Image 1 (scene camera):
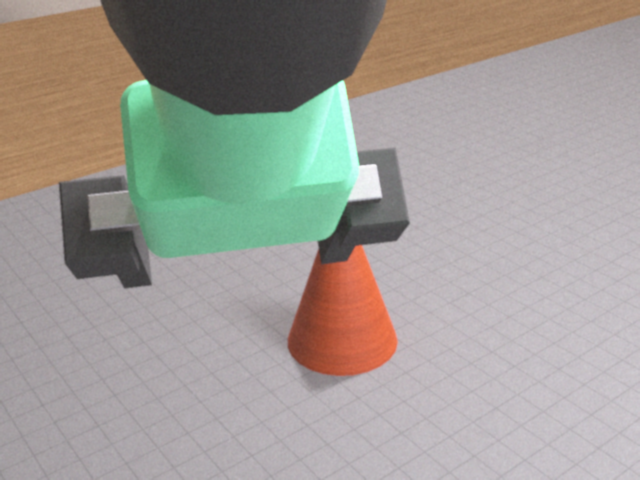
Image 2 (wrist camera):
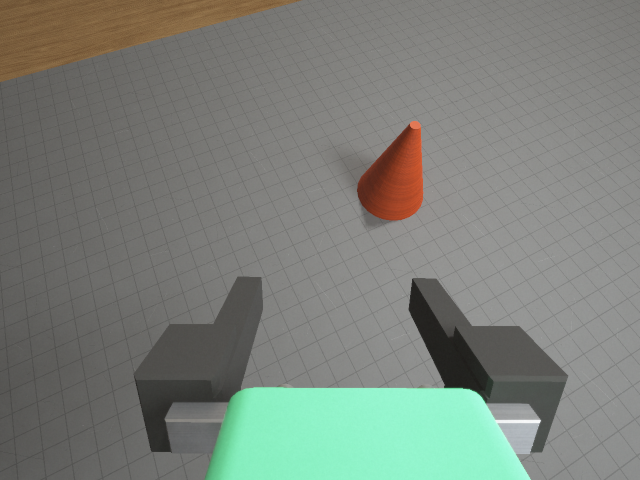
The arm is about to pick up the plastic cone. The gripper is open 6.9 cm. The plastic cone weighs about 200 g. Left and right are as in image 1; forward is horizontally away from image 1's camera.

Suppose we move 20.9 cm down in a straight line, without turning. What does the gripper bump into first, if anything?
The table
